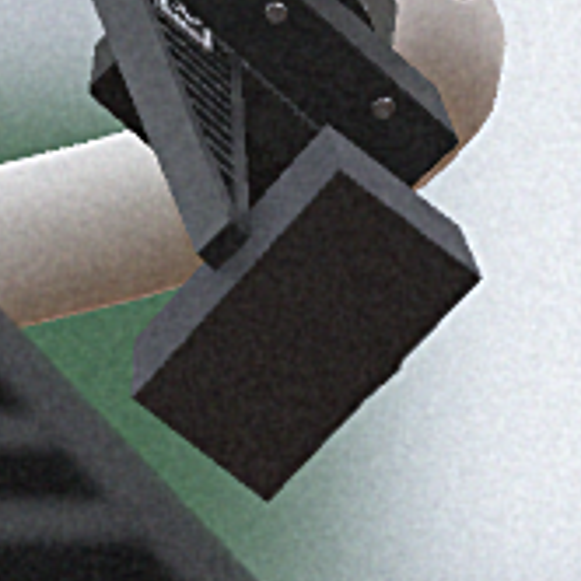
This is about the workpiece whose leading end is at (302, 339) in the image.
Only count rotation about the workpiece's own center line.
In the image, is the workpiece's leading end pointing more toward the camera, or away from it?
Toward
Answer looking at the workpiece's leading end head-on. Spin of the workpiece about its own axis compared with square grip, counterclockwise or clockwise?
Counterclockwise
